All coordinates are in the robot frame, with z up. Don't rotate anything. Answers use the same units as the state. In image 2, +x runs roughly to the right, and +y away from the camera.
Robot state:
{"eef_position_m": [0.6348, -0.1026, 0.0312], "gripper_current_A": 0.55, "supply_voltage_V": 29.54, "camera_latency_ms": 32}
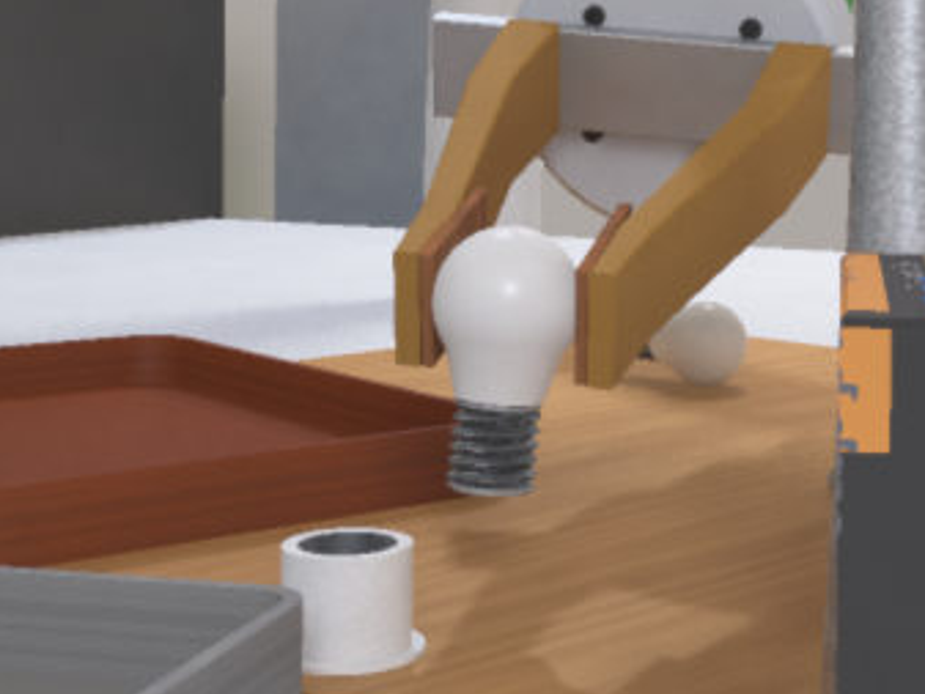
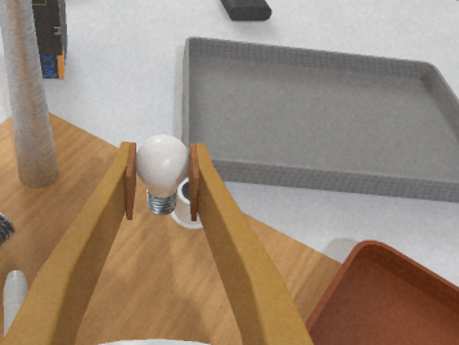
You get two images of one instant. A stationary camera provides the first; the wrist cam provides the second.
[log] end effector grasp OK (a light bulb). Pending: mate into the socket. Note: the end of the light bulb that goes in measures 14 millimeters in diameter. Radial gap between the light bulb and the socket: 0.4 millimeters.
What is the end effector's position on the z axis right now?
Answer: 0.0312
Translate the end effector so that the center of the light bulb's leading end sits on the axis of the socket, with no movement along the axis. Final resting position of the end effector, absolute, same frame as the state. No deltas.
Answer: [0.6509, -0.0860, 0.0312]
